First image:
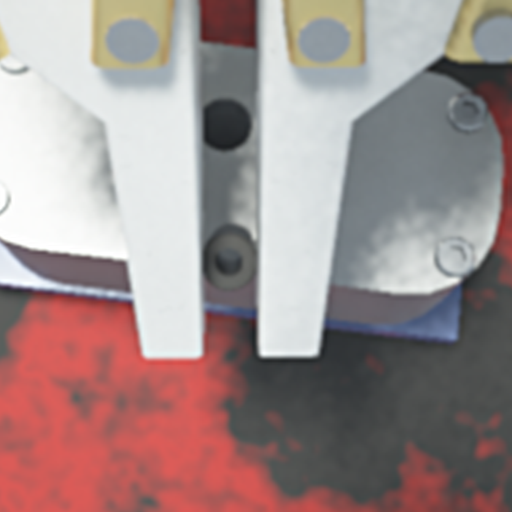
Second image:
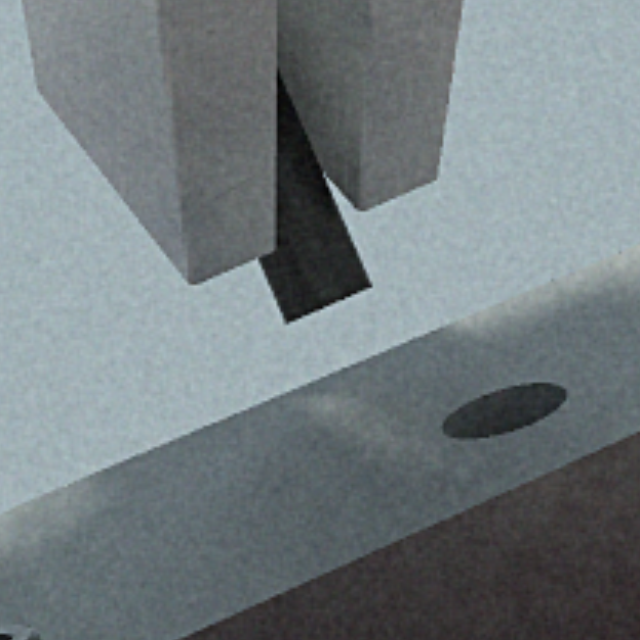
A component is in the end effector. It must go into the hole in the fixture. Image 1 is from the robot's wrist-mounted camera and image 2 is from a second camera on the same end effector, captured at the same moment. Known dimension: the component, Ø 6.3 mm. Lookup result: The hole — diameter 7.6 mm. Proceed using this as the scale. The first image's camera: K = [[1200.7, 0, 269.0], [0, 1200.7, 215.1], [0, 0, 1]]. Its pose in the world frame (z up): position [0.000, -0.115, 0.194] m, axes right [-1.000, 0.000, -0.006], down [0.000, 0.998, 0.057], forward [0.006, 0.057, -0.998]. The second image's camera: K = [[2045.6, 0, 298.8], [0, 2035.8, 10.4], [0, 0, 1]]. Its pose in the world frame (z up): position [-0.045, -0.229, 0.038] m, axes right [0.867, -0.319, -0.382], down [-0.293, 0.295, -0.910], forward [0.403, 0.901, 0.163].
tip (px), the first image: (232, 247)
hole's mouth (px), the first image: (224, 124)
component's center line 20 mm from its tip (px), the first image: (229, 260)
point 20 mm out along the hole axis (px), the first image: (223, 73)
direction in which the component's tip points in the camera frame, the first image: [-0.02, -0.04, 1.00]
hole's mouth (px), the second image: (504, 410)
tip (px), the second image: (329, 305)
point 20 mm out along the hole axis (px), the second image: (401, 89)
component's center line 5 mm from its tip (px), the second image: (299, 235)
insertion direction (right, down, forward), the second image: [0.31, 0.94, 0.12]
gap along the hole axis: 5.0 mm
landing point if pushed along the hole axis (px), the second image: (352, 375)
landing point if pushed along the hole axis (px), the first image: (232, 255)
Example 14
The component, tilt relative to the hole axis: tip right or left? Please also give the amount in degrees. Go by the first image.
right, 1 degree
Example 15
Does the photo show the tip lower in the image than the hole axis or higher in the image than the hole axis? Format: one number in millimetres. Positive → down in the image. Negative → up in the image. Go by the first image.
18.0
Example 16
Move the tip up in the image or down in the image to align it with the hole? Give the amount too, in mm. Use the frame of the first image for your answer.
up, 18.0 mm
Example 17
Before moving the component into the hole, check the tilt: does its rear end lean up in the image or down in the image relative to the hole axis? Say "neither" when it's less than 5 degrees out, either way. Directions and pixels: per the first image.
down
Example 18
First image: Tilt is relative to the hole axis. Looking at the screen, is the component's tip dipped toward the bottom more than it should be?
No
